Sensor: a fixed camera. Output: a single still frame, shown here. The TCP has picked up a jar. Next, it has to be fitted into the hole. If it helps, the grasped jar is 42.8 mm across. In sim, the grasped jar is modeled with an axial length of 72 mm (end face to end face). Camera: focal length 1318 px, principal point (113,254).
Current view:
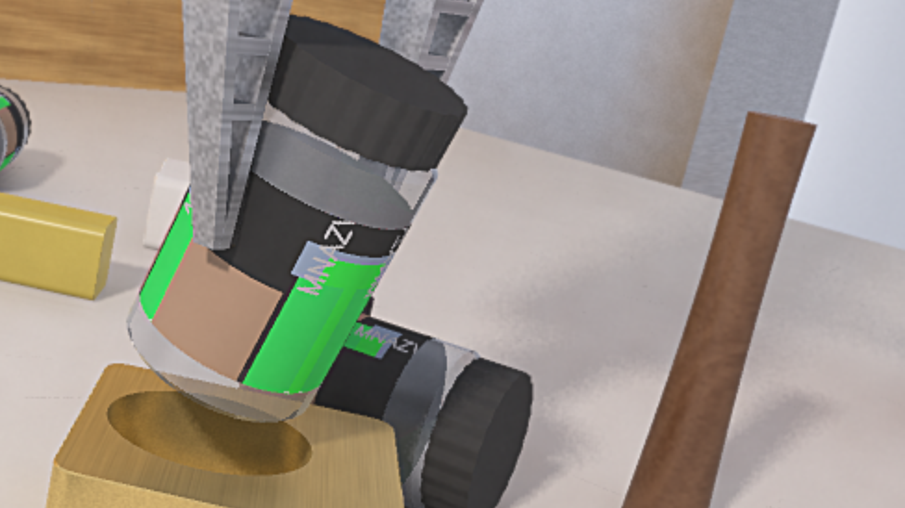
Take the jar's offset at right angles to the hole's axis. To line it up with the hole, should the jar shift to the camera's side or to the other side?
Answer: the camera's side
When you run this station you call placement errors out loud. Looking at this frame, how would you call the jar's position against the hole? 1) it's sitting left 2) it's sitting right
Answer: 1
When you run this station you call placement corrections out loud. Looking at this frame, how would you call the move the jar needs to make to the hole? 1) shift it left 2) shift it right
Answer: 2
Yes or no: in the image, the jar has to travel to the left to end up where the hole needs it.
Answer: No
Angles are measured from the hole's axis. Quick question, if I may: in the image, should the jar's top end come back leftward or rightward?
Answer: It should come back 14.3° leftward.
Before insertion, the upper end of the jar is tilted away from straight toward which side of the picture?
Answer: Right
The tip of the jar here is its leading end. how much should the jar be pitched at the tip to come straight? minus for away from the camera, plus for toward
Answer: +9.3°
